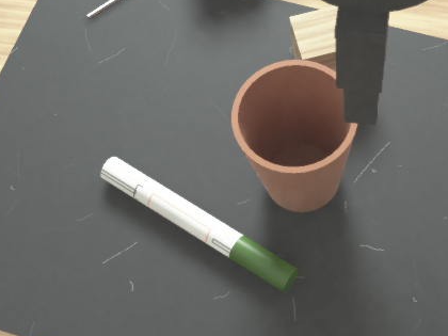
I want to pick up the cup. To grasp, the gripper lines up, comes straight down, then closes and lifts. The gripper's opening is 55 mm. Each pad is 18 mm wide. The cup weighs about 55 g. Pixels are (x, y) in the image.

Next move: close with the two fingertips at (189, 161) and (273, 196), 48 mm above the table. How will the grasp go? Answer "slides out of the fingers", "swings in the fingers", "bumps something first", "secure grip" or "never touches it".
bumps something first
